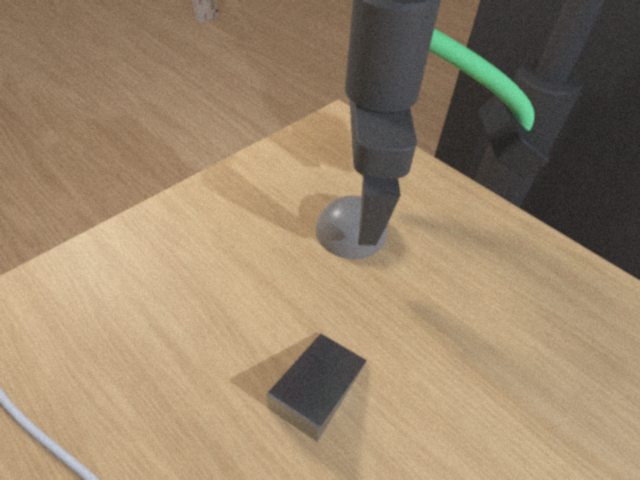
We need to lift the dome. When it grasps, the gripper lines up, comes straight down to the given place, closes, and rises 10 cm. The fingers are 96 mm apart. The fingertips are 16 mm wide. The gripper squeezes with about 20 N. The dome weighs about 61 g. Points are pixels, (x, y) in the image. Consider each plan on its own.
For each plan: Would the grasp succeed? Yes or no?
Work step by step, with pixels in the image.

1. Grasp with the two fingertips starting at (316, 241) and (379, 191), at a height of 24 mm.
Way in: clear.
The fingers overlap it by 13 mm from their tips.
They meet a corner or a slope.
That's too steep for friction to hold.
Answer: No

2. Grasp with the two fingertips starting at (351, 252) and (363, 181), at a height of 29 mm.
Way in: clear.
The fingers overlap it by 8 mm from their tips.
They meet a corner or a slope.
That's too steep for friction to hold.
Answer: No
